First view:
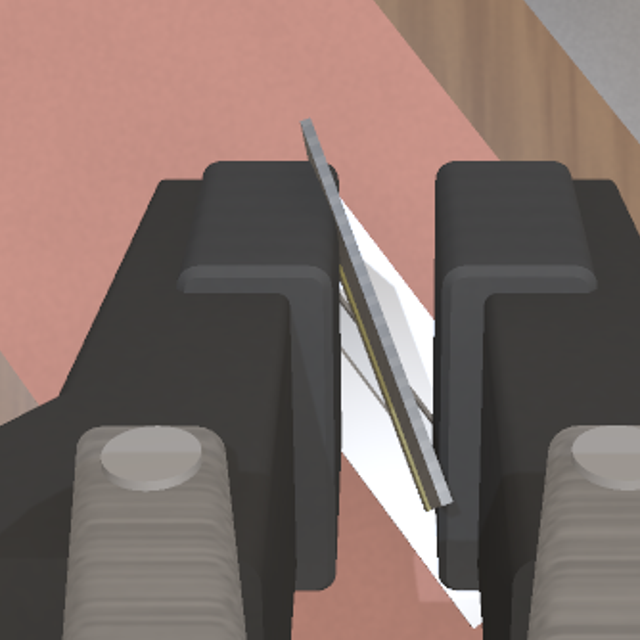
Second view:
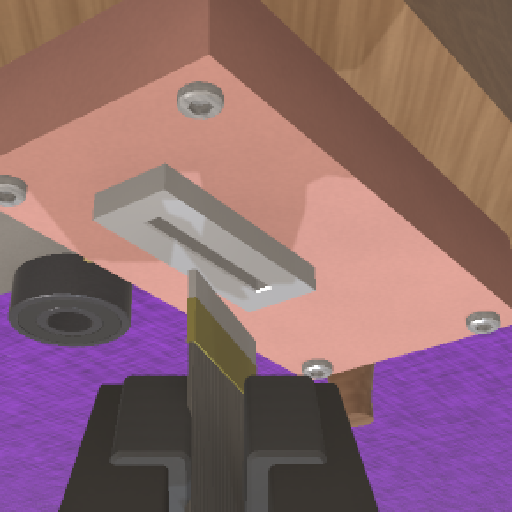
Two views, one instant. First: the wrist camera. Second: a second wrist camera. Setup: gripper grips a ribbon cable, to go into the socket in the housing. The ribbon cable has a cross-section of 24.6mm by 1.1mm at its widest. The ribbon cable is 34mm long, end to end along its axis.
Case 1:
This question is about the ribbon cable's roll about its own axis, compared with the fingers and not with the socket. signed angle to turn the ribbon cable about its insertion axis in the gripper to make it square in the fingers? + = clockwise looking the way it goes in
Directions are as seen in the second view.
+20°

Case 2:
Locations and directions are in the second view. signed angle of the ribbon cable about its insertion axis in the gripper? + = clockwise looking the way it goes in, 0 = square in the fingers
-20°

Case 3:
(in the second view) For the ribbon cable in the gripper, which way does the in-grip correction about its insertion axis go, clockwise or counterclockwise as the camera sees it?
clockwise

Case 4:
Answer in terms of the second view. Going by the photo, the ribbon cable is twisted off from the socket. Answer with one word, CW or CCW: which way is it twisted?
CW

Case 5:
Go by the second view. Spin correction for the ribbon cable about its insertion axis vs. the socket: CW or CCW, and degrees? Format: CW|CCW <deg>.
CCW 17

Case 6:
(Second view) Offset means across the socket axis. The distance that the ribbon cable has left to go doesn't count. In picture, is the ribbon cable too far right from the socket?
Yes

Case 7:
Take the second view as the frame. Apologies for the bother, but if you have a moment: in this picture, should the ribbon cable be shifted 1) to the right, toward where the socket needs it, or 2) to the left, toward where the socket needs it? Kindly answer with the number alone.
2

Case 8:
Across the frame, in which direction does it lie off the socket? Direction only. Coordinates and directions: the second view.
right

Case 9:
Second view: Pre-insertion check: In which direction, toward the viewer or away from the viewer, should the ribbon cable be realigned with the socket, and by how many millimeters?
Toward the viewer, 3 mm

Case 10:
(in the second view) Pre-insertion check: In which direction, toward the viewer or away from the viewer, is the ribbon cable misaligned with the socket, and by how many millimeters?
Away from the viewer, 3 mm
